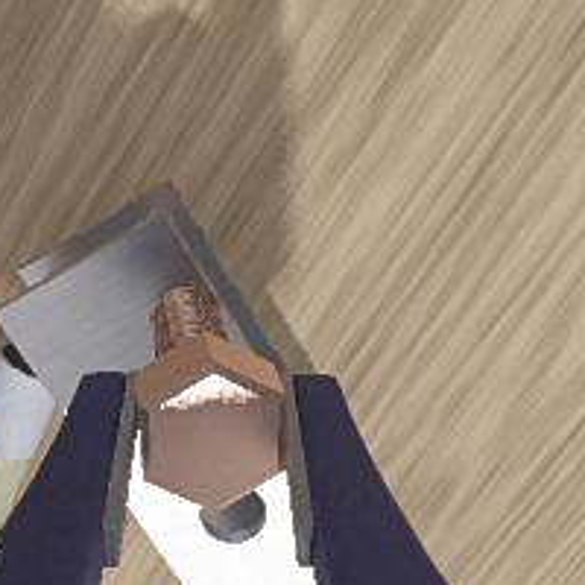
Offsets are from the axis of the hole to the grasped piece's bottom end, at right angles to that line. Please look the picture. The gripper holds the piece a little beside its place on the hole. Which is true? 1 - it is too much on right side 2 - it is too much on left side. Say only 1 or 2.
2
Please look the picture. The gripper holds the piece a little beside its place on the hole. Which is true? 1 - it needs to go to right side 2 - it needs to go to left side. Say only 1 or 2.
1
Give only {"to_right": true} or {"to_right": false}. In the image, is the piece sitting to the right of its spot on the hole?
{"to_right": false}
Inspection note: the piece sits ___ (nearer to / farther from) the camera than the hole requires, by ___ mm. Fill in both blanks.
Nearer to, 38.1 mm
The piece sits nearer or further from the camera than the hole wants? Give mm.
Nearer, 38.1 mm.
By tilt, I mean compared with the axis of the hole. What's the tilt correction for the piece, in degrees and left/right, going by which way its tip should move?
6° right
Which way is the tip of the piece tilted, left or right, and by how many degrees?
Left, 6 degrees
